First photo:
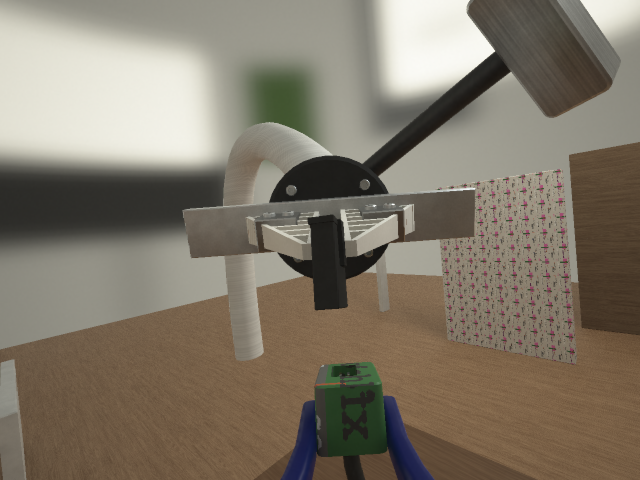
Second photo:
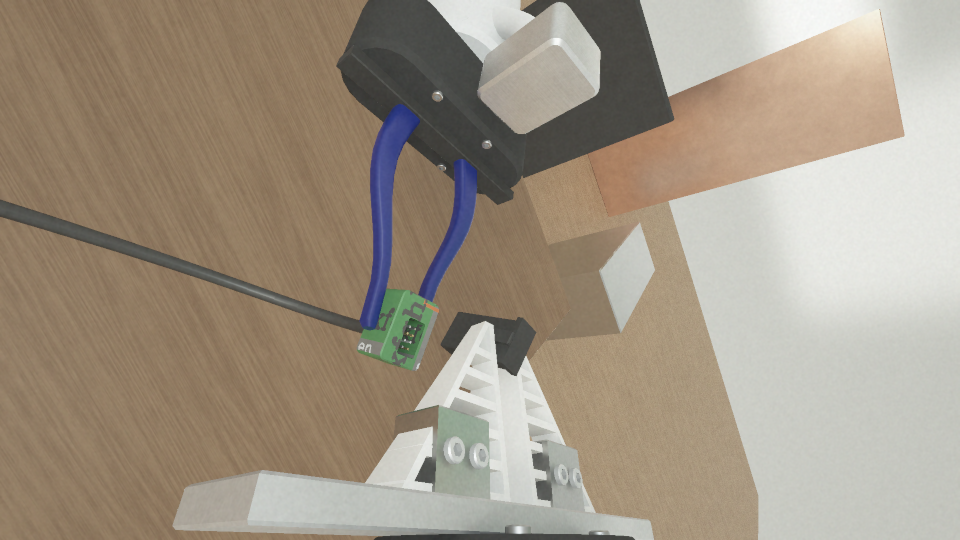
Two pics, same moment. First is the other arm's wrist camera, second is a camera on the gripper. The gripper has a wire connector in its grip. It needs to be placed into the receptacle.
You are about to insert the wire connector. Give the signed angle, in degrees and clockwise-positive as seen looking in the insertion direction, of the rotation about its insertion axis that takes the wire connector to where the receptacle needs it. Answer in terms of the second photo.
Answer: -11.8°
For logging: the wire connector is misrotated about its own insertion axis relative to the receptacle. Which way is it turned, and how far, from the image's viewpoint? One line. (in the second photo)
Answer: clockwise 11.8 degrees
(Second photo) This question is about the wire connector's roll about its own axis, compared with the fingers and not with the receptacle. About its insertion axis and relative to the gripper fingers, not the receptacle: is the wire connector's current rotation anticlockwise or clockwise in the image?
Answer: clockwise
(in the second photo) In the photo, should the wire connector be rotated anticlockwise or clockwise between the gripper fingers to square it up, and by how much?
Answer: It should be rotated 11.8° anticlockwise between the fingers.
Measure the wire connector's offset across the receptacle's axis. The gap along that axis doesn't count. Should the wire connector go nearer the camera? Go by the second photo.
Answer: Yes
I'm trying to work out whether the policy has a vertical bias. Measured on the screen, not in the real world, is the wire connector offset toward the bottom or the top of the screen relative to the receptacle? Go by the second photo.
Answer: Top
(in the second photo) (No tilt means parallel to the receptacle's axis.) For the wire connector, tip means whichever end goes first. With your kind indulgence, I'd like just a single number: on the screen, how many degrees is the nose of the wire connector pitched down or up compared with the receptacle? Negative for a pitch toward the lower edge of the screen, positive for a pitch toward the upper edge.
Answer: +1.5°
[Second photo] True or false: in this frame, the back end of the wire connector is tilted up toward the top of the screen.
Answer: False
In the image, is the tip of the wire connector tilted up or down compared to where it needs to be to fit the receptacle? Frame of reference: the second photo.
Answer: up
